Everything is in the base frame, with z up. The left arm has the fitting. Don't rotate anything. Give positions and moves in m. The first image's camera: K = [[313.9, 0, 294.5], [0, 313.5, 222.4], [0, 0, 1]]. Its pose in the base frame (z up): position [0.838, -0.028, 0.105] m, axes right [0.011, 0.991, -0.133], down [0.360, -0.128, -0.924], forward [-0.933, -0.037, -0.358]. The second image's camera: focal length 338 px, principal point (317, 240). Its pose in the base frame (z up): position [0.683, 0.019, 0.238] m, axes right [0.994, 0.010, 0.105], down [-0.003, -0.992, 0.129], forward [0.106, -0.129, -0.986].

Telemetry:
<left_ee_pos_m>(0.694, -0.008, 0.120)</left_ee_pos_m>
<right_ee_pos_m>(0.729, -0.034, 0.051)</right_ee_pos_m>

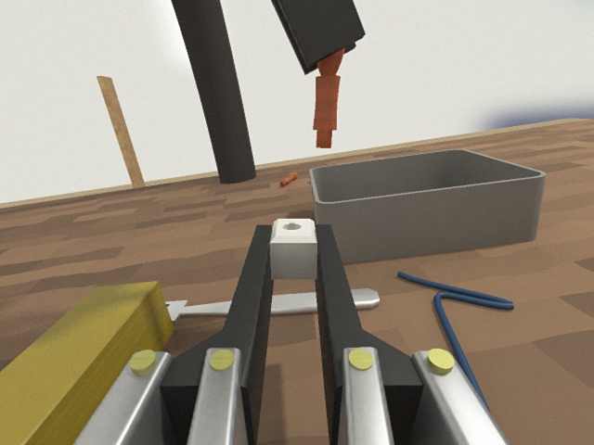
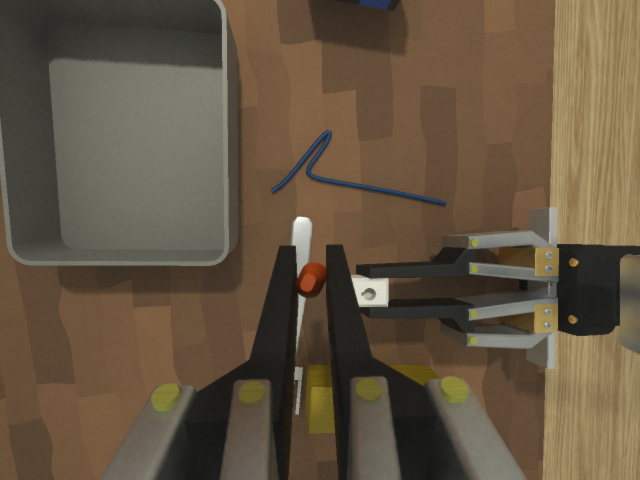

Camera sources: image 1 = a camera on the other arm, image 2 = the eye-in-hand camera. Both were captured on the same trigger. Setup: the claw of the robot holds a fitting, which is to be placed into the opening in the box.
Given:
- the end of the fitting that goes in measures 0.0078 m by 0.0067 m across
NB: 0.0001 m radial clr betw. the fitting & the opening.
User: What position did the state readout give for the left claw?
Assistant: (0.694, -0.008, 0.120)
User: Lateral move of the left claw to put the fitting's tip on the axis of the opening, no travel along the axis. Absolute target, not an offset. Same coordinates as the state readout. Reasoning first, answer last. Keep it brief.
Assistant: Now at (0.694, -0.008, 0.120)
Move by (0.030, -0.014, 0.002)
x: 0.694 + 0.030 = 0.724
y: -0.008 - 0.014 = -0.022
z: 0.120 + 0.002 = 0.122
=> (0.724, -0.022, 0.122)
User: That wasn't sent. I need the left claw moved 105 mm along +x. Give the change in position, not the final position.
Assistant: (0.105, 0.000, 0.000)
